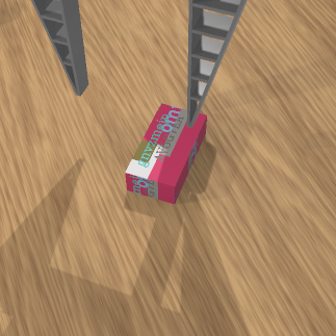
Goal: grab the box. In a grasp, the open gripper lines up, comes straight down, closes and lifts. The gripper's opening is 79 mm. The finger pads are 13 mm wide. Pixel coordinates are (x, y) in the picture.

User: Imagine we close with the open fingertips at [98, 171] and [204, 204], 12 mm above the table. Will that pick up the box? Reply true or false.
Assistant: true
